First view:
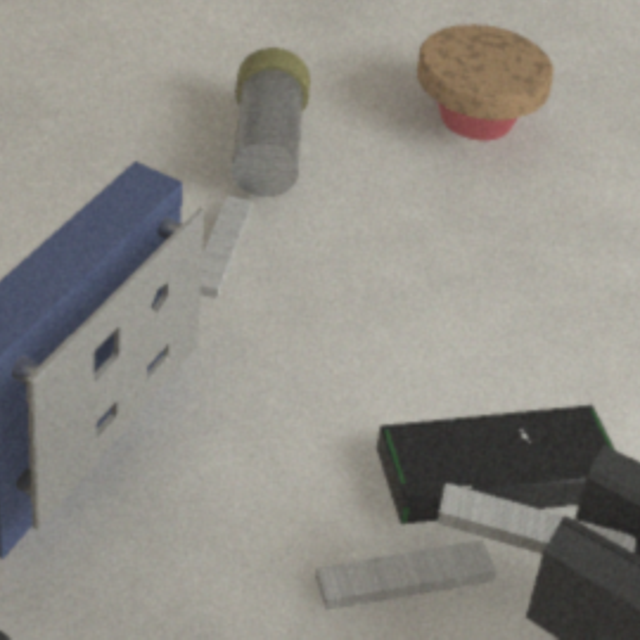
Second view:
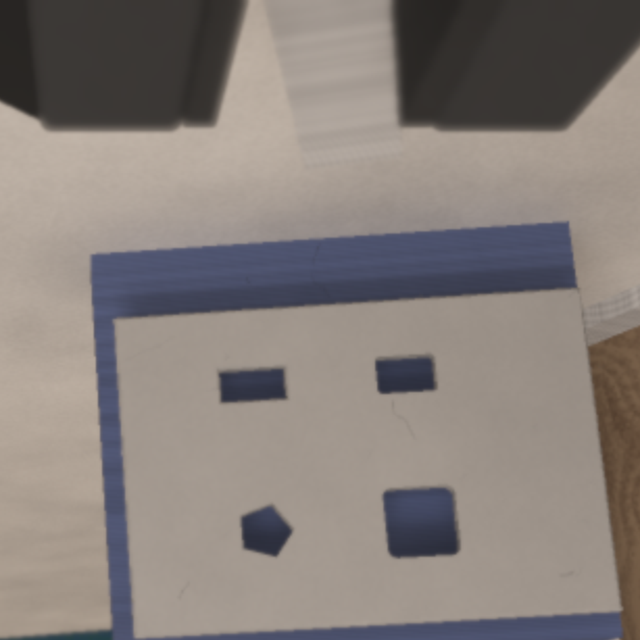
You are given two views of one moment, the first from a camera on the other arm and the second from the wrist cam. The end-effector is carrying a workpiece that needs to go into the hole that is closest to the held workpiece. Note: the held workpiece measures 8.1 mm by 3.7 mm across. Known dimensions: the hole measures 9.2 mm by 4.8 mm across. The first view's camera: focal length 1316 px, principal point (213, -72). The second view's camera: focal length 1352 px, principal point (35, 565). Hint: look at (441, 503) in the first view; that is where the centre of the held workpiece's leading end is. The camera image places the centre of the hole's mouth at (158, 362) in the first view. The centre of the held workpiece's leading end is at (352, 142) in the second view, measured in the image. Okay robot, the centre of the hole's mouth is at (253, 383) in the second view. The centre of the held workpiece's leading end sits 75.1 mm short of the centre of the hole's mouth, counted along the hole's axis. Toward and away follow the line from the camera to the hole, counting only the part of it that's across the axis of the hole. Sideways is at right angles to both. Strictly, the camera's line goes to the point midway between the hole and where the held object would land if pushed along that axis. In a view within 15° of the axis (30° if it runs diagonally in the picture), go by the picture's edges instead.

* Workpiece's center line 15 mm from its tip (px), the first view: (511, 523)
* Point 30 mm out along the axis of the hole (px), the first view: (263, 418)
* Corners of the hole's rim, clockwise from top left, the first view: (169, 343), (168, 357), (147, 381), (147, 367)
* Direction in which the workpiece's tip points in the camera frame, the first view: [-0.95, -0.17, 0.26]
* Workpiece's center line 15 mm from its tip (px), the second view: (338, 54)
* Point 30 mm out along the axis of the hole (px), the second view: (279, 304)
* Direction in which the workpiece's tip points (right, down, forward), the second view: [0.29, 0.15, 0.94]
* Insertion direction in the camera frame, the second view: [0.05, 0.18, 0.98]
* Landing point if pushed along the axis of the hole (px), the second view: (257, 404)
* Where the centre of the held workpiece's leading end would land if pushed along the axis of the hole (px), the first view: (157, 354)
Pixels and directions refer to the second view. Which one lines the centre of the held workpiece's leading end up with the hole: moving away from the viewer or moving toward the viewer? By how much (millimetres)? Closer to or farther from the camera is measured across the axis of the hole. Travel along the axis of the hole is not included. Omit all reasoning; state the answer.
2.7 mm away
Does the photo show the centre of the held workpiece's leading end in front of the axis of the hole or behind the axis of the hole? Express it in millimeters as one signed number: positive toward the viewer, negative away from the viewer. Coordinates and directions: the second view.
+2.7
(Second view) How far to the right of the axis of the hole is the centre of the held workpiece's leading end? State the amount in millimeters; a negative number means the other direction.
+1.5
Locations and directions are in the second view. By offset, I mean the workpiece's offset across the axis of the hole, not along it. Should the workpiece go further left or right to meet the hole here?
left
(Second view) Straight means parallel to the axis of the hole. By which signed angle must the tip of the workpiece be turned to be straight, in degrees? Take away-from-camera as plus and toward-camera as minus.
-6.4°
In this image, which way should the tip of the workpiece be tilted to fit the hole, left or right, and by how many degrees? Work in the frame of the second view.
Left, 12.7 degrees
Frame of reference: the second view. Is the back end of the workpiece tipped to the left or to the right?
left
